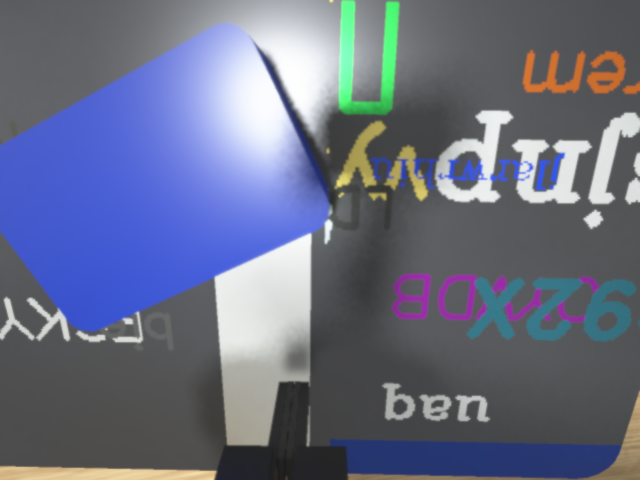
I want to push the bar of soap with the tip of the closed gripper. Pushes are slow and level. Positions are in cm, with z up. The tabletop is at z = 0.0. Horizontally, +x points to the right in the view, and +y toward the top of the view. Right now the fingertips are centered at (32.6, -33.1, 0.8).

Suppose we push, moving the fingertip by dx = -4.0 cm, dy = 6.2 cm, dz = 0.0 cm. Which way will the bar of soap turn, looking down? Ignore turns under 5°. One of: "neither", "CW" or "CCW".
CW
